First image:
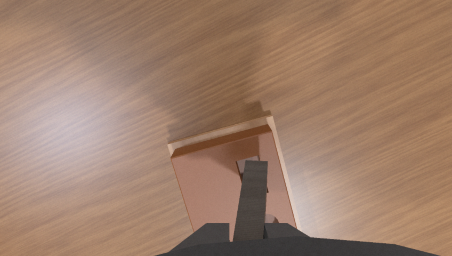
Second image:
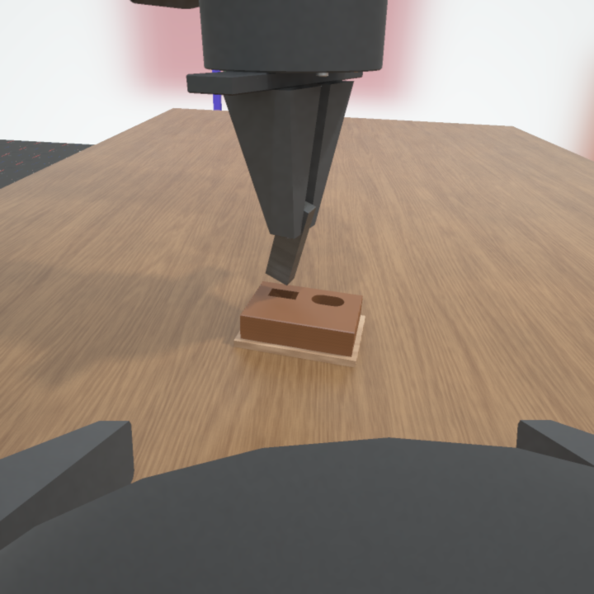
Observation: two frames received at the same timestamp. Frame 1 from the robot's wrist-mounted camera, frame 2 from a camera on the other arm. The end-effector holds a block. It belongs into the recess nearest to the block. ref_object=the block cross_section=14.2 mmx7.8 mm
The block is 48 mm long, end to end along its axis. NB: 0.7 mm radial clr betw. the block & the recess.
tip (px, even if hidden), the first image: [256, 176]
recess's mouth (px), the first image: [252, 177]
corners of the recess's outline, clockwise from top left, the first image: [235, 161], [258, 155], [268, 192], [245, 198]
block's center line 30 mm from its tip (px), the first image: [250, 237]
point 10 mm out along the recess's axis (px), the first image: [254, 186]
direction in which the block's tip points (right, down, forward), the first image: [0.13, -0.46, 0.88]
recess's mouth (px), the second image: [283, 293]
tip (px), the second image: [279, 276]
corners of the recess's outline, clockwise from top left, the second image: [272, 288], [299, 292], [295, 299], [267, 295]
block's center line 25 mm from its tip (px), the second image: [289, 240]
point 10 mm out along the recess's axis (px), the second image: [284, 277]
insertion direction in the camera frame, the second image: [-0.05, 0.88, 0.48]
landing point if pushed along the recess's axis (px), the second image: [279, 291]
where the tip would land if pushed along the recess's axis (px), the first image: [254, 168]
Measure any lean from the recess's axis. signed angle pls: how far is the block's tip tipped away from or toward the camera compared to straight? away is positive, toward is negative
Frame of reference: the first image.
-14°
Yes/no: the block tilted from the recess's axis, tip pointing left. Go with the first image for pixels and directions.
no
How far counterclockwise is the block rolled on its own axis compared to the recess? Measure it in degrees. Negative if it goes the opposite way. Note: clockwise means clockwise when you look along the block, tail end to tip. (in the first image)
-15
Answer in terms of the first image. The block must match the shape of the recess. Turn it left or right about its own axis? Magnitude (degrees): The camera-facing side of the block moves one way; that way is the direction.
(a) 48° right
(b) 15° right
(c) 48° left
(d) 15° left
d
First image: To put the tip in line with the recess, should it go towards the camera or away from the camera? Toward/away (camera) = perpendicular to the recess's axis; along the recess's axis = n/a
away
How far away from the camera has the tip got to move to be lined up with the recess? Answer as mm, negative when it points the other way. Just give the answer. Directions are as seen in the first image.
3.1
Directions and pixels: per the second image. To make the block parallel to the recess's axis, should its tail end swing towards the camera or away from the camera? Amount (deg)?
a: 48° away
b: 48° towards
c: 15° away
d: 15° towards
c
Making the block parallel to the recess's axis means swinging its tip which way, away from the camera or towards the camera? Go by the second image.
towards
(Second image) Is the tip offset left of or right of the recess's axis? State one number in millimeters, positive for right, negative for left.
-2.6
